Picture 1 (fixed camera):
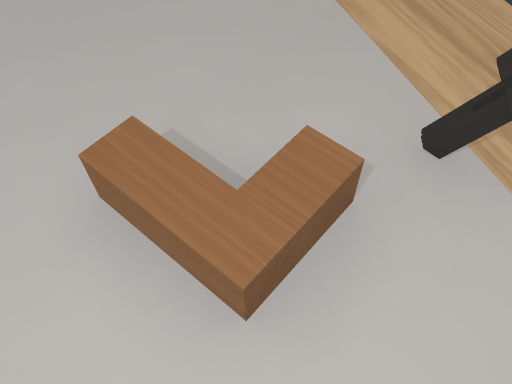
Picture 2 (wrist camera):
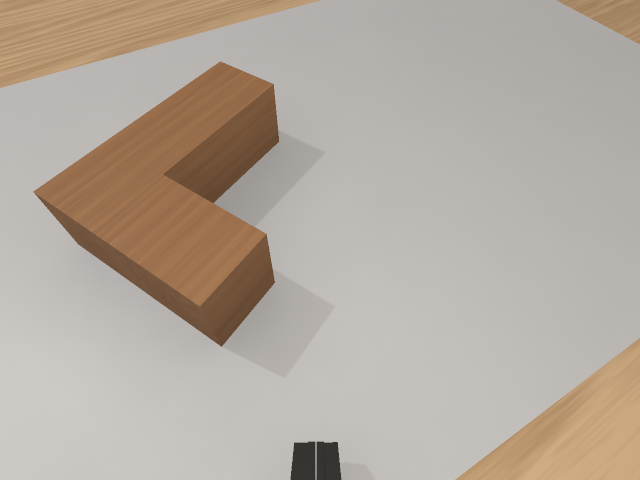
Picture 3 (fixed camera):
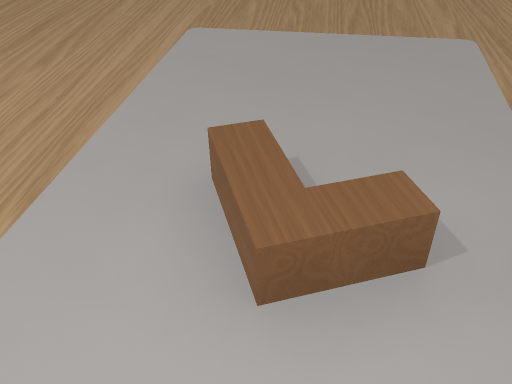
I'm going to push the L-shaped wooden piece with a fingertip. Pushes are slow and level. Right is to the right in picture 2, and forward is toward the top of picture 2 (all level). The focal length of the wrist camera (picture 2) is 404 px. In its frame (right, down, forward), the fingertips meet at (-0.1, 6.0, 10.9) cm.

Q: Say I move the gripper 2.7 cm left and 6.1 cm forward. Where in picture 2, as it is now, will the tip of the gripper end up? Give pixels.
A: (240, 268)

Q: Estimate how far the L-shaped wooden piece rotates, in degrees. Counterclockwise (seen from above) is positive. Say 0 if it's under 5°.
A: 0
